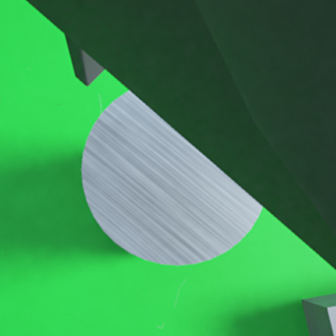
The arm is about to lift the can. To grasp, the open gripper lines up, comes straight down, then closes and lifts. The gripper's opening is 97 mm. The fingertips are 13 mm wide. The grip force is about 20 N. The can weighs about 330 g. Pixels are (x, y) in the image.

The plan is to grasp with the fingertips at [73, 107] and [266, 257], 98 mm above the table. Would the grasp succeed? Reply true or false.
true
